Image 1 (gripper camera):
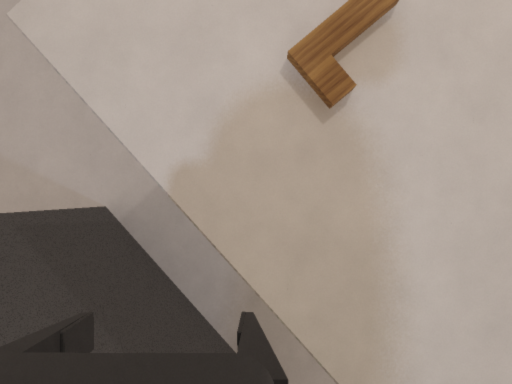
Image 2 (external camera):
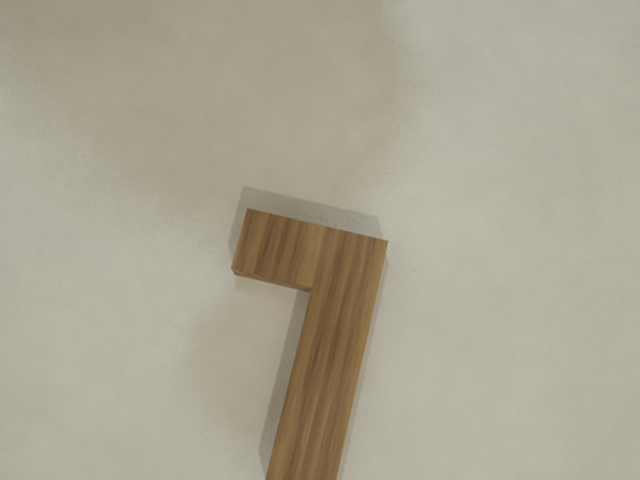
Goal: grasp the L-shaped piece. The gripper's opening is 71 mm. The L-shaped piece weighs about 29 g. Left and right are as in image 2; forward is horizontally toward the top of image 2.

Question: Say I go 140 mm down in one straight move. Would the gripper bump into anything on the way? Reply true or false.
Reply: true
